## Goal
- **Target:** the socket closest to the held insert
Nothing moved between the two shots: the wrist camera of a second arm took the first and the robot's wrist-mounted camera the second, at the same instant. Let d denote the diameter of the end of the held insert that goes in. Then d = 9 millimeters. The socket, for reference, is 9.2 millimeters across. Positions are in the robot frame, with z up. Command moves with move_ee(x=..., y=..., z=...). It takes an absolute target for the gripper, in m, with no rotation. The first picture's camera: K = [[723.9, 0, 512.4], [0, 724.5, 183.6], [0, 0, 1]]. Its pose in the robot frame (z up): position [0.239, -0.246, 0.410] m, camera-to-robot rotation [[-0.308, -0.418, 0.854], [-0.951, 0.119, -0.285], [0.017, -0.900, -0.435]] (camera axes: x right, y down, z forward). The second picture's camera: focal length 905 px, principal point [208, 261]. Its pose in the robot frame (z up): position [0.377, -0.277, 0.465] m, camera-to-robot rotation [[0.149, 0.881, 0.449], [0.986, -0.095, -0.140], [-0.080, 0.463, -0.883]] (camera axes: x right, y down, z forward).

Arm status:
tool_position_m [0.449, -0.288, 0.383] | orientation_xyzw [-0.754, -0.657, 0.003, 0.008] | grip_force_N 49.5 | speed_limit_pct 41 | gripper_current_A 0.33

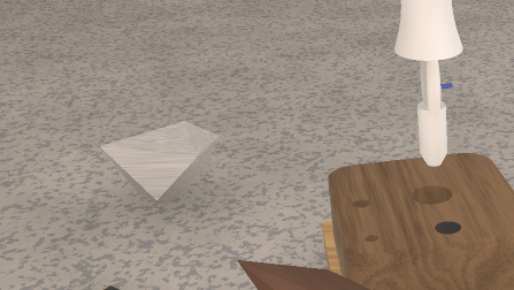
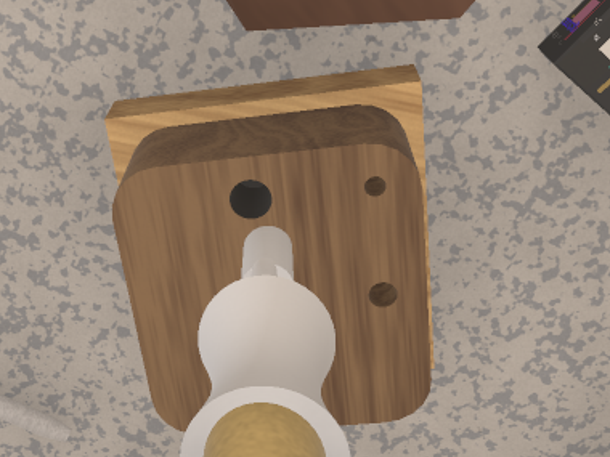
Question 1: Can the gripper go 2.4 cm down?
move_ee(x=0.449, y=-0.288, z=0.359)
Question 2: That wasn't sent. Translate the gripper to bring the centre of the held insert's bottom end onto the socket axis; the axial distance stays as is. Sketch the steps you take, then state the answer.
Now at [0.449, -0.288, 0.383]
Move by [0.003, -0.005, 0.000]
x: 0.449 + 0.003 = 0.452
y: -0.288 - 0.005 = -0.293
z: 0.383 + 0.000 = 0.383
So: move_ee(x=0.452, y=-0.293, z=0.383)
